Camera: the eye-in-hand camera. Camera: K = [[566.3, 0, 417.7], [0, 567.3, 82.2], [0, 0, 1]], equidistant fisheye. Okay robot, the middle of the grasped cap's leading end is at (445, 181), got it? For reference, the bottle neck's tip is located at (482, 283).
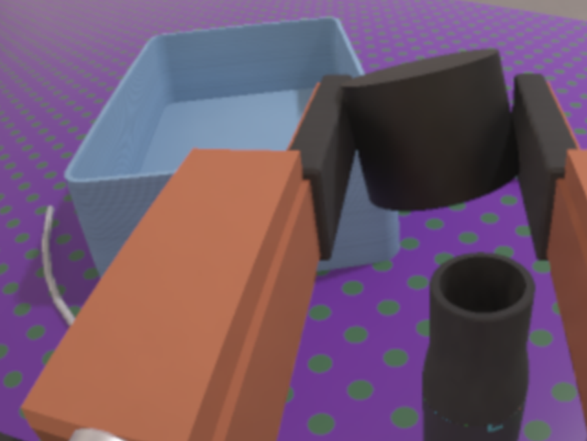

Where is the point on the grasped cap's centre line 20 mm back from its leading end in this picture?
(420, 71)
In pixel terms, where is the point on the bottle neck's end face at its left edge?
(431, 281)
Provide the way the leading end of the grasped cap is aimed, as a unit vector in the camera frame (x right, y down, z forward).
[0.22, 0.97, 0.12]
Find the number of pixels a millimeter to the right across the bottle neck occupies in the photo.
4.7
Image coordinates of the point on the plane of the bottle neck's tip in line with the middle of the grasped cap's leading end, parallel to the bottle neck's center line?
(443, 301)
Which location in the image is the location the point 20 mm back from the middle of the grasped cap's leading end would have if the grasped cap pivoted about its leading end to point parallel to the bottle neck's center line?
(445, 75)
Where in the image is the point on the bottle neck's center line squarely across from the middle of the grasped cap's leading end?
(489, 166)
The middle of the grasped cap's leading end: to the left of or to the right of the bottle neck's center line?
Left
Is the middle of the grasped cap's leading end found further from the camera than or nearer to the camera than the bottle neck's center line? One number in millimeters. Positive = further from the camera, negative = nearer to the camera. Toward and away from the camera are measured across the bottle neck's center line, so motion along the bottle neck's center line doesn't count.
-6
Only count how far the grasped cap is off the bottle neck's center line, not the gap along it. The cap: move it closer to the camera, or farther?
Farther
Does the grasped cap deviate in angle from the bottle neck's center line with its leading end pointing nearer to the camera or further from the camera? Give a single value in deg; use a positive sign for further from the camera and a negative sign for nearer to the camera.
-13
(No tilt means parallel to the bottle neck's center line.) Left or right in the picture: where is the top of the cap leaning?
Left
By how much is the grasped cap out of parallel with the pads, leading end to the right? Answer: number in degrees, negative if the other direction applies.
12
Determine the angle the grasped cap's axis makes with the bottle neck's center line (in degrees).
18°
